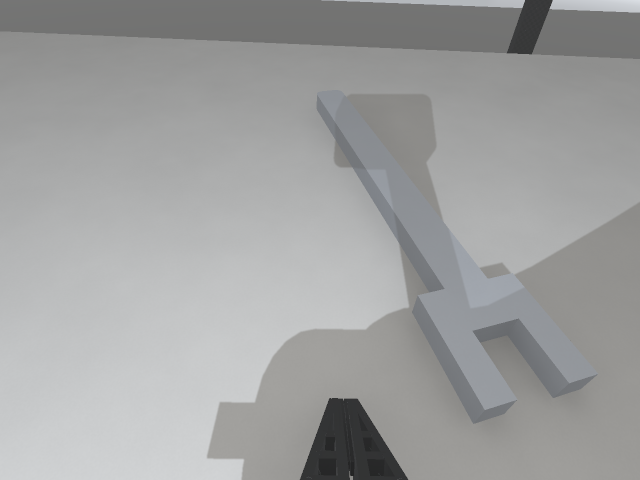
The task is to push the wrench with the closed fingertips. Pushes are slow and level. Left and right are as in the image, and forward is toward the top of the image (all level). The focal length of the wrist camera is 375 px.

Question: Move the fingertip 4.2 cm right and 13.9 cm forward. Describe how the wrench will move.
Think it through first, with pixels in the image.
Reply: The push goes from [343, 404] to [401, 174].
In the image, it goes mostly up.
The center of mass is at [399, 201].
The push's line passes through the center of mass.
Pushing up, through the center of mass, slides it with almost no turn.
Answer: It slides along with almost no turn.
